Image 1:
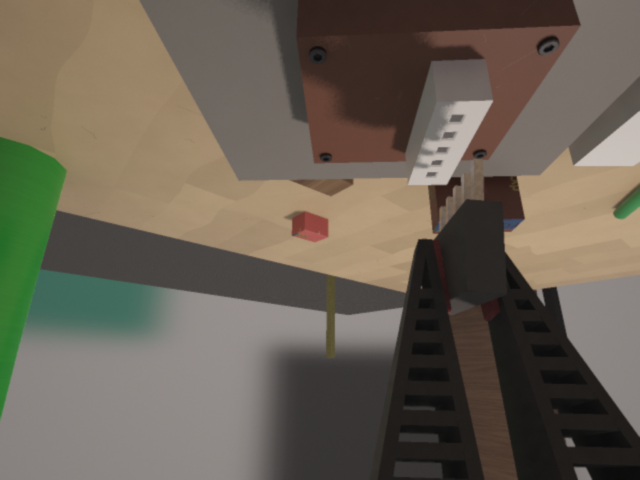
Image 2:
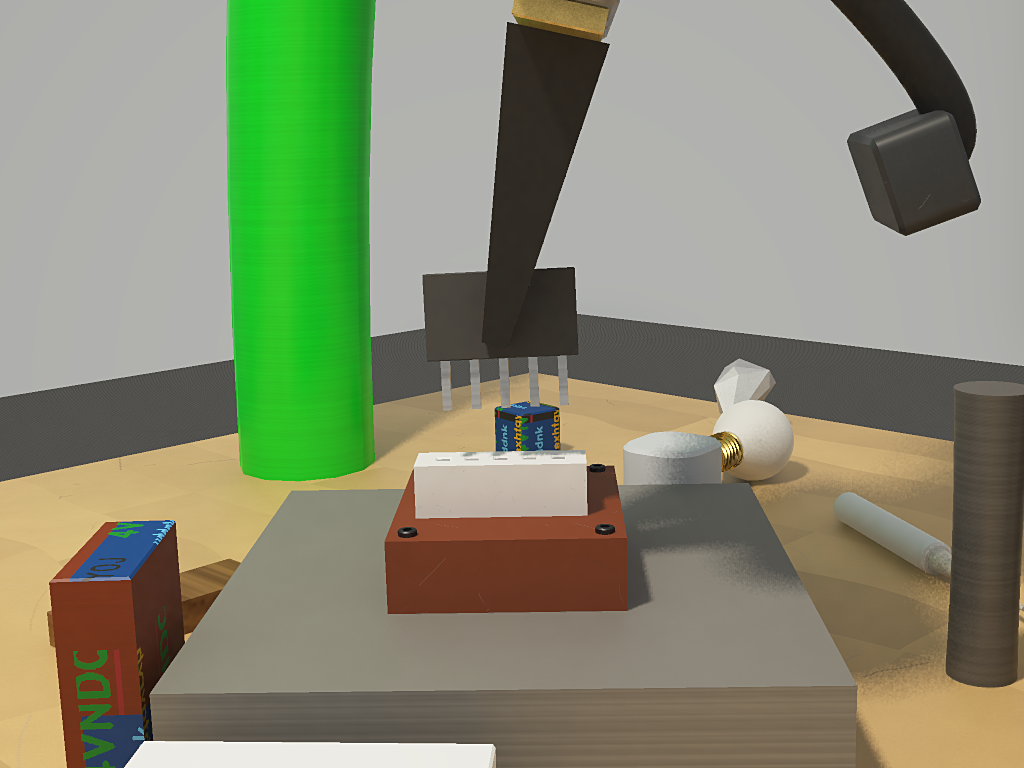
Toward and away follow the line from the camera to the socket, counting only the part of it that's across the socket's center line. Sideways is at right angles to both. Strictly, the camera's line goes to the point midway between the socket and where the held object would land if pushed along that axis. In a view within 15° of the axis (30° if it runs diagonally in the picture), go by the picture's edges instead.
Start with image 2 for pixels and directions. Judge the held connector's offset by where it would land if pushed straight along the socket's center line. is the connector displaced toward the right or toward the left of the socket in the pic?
toward the right

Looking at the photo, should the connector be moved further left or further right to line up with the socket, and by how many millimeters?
Further left, 1.8 mm

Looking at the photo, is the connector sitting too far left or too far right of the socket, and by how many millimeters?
Too far right, 1.8 mm

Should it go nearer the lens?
No

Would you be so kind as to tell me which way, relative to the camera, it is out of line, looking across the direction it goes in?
Toward the camera

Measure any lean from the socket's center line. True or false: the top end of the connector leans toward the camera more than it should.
False
